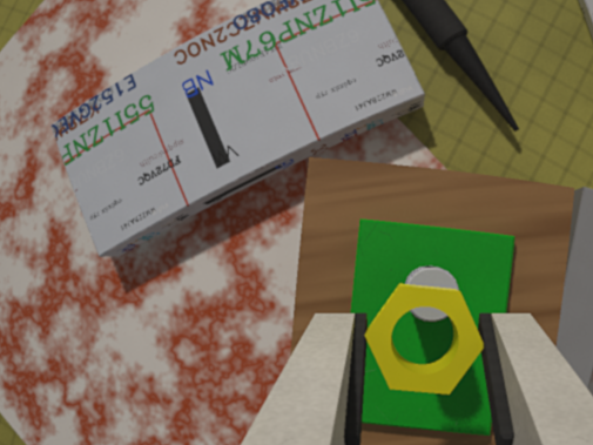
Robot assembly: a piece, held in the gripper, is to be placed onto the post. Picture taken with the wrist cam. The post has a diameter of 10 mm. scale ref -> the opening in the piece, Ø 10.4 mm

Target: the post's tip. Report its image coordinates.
(432, 294)
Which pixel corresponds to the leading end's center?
(422, 333)
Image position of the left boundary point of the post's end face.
(405, 294)
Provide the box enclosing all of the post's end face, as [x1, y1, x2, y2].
[405, 267, 459, 321]
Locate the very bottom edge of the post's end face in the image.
(432, 321)
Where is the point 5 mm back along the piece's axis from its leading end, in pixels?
(423, 337)
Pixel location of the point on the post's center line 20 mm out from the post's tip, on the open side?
(438, 302)
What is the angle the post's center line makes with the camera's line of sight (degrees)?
4
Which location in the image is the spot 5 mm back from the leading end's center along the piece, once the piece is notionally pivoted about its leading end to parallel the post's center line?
(423, 337)
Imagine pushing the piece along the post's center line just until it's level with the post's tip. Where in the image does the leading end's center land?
(421, 329)
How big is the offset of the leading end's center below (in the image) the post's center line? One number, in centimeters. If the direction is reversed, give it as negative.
0.62
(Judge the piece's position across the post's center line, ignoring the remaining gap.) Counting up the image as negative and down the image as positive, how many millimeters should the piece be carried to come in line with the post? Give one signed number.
-6.2 mm
